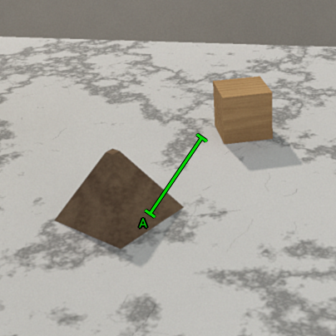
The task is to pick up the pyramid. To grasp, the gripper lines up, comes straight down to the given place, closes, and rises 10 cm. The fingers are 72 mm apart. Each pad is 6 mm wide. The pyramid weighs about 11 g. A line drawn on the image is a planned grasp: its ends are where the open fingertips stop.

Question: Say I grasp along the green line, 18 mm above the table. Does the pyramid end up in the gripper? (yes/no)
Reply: no
